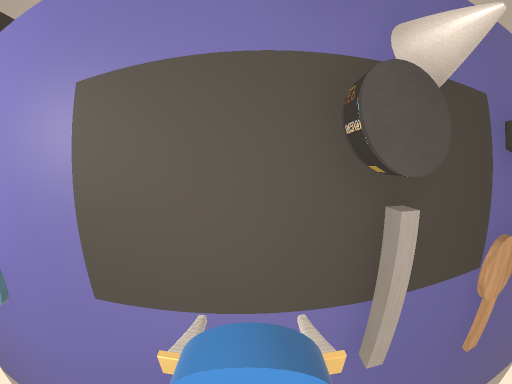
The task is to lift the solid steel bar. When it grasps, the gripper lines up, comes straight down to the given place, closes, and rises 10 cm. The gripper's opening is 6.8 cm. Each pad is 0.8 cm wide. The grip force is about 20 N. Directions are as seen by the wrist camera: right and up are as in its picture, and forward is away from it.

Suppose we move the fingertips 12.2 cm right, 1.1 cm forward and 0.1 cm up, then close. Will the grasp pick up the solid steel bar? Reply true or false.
true
